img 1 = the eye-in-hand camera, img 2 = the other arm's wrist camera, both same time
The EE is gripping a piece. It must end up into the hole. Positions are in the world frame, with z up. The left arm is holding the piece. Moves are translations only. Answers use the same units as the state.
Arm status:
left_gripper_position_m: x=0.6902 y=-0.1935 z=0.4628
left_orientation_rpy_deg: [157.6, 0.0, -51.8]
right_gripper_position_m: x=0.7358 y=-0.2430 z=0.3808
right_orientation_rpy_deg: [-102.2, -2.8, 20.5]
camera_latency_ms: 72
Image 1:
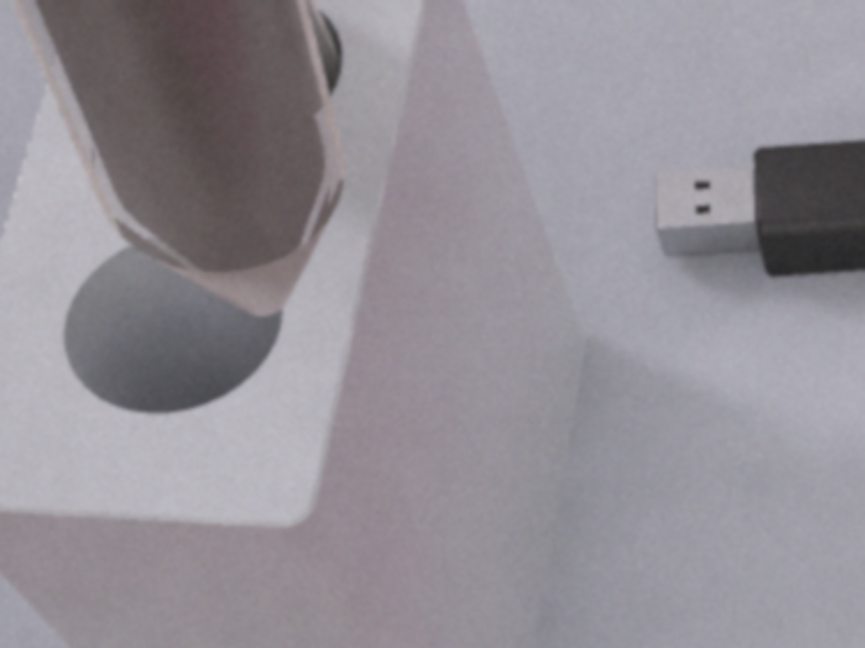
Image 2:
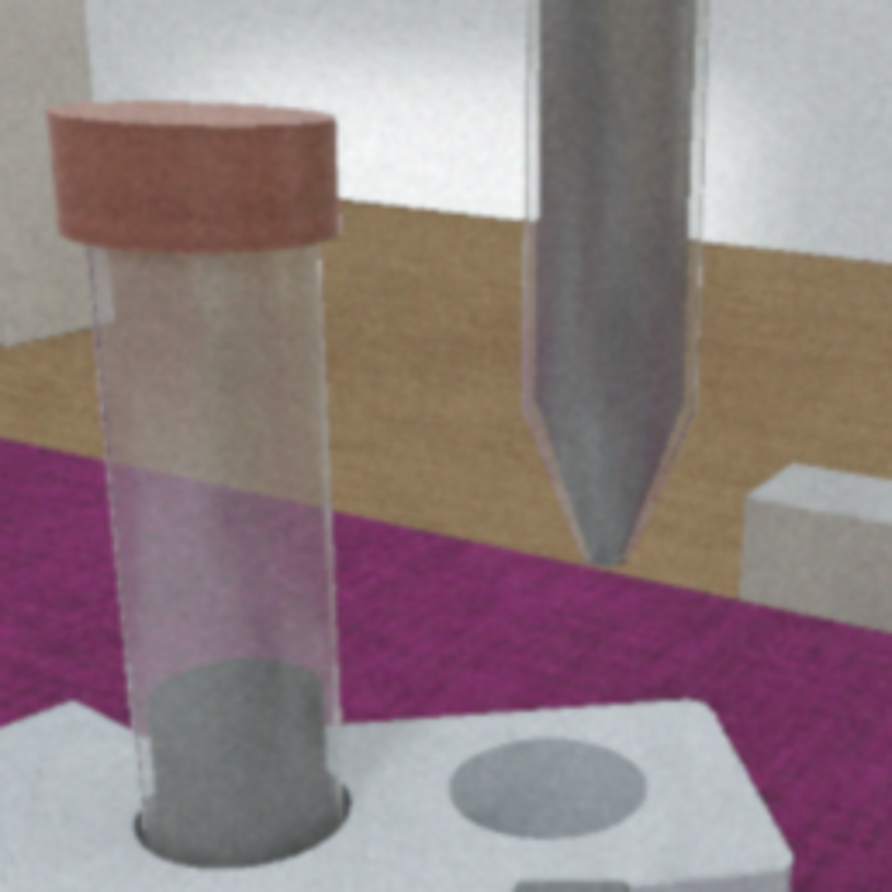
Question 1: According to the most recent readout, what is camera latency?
72 ms

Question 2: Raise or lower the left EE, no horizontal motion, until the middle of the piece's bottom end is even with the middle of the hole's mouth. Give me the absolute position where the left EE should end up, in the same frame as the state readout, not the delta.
x=0.6902 y=-0.1935 z=0.4463
